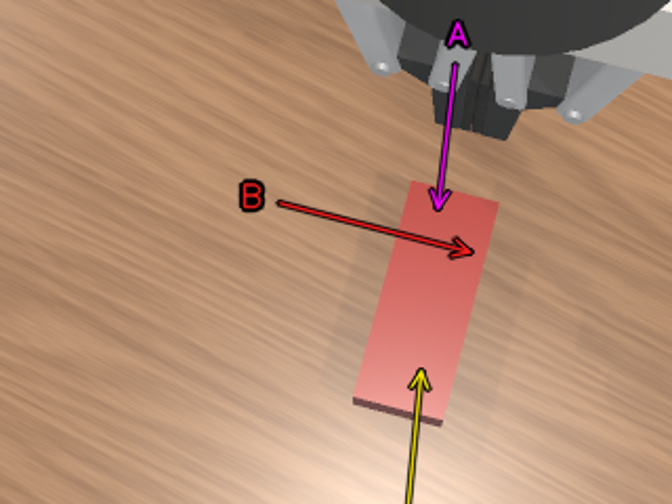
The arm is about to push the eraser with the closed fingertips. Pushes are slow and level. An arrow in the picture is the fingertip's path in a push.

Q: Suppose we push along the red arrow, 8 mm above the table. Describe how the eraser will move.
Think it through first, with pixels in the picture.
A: The push goes from [279, 203] to [469, 252].
In the picture, it goes mostly right.
The center of mass is at [426, 303].
The push's line passes above the center of mass.
Pushing right, above the center of mass, turns it clockwise.
Answer: It slides, and turns clockwise by about 50° (seen from above).
